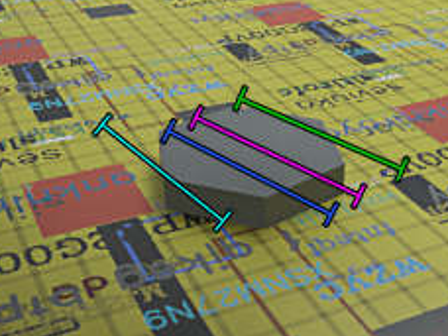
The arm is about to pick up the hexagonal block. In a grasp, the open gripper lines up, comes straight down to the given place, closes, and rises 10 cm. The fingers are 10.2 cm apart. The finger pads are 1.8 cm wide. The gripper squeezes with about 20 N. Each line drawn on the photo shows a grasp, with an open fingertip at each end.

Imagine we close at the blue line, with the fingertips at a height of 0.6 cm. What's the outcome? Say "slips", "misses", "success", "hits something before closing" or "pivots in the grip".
success
